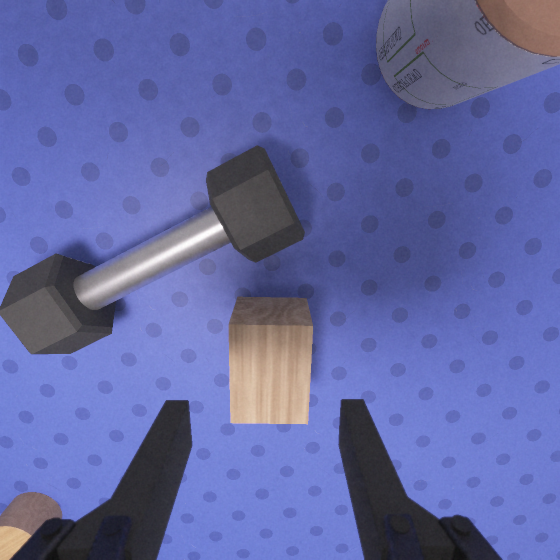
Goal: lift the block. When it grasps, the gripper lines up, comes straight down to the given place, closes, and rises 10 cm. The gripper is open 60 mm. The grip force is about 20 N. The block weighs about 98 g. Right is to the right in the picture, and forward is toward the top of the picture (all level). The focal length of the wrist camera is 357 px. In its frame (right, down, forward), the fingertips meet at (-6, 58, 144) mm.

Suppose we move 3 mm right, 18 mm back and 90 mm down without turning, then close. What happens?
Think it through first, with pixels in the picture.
Open fingertips: (229, 354) and (320, 354)
Their height above the table: 28 mm
Way in: clear.
The fingers overlap it by 21 mm from their tips.
Width at the pads: 49 mm
Once gripped, the pads press on it head-on.
Weight: about 98 g
Center of mass: (270, 356), 4 mm horizontally from the middle of where it's gripped
The pads can hold that.
Answer: It's held firmly, and lifts cleanly.
